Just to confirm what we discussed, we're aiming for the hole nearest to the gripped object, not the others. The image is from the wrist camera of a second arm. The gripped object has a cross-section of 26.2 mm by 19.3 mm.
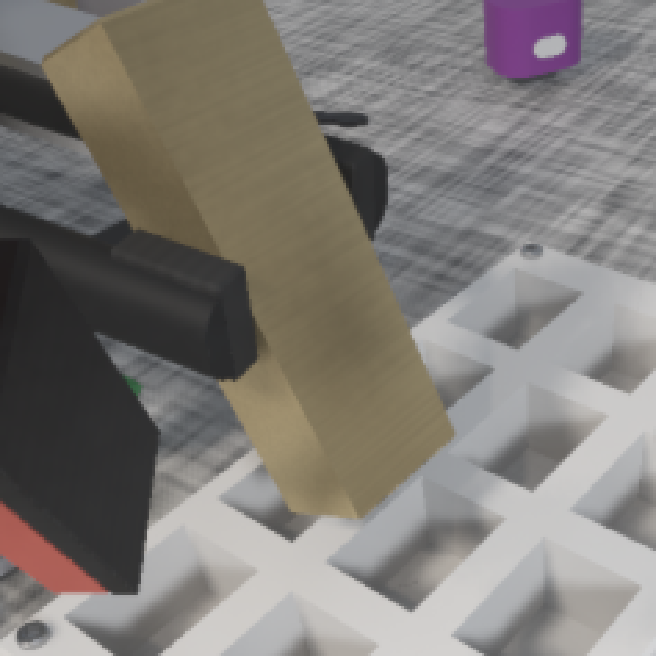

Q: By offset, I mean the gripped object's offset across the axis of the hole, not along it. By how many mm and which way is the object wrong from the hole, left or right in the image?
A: 5.7 mm left
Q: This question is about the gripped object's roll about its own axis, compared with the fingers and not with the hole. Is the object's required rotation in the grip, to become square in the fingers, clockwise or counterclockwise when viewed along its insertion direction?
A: Counterclockwise
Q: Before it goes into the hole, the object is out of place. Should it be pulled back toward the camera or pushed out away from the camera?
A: Pulled back
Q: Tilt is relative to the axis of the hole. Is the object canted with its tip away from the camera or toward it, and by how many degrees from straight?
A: Tip toward the camera, 19°
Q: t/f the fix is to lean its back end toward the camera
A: true
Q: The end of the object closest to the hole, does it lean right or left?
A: It leans right.
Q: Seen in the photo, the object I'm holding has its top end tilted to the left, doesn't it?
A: Yes
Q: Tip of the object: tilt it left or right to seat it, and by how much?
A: Left by 16°
